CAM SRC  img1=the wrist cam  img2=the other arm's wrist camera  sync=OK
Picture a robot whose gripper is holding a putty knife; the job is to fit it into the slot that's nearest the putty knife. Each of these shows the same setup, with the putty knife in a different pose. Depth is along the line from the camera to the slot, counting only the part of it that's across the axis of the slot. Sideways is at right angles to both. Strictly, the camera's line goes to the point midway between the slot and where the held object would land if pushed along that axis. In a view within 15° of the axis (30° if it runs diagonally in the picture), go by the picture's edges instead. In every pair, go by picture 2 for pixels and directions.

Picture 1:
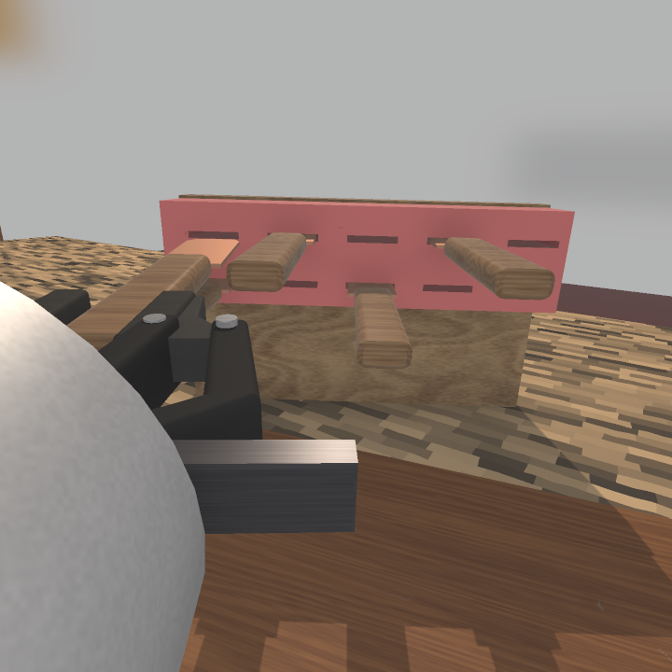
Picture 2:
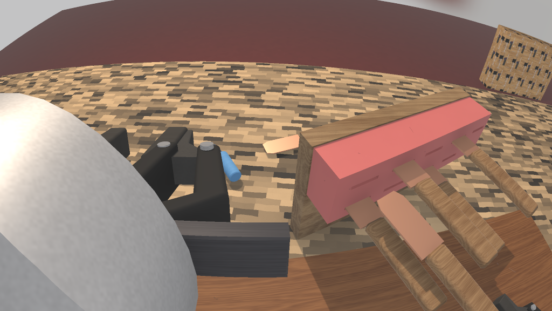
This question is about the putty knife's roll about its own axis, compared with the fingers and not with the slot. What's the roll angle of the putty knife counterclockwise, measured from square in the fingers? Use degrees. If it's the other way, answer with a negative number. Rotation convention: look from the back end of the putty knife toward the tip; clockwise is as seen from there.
0
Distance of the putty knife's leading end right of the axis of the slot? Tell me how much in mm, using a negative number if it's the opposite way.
5
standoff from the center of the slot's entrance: 18 mm

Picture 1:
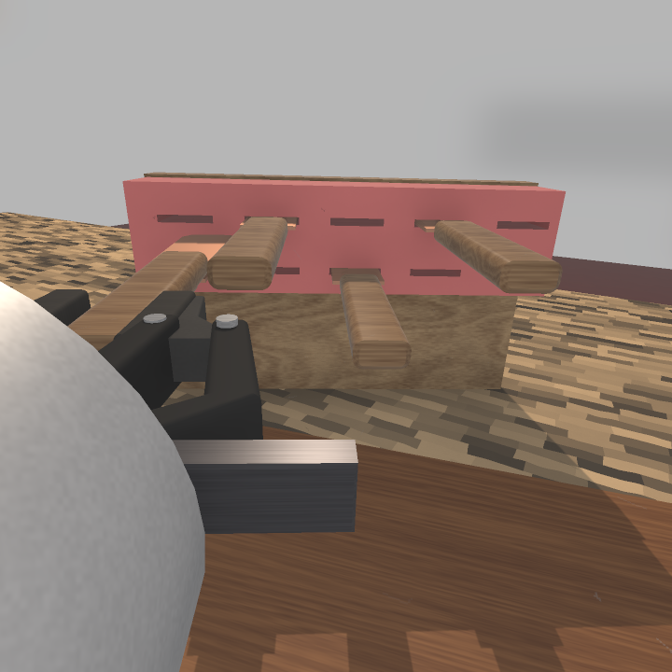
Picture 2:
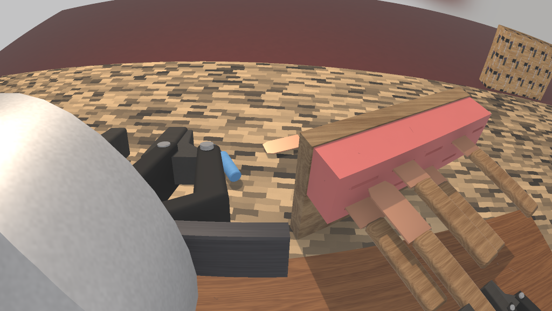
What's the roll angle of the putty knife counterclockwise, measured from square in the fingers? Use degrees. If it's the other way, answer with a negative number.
0
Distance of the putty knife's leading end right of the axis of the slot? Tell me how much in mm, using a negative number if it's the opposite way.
6
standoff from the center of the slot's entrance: 2 mm
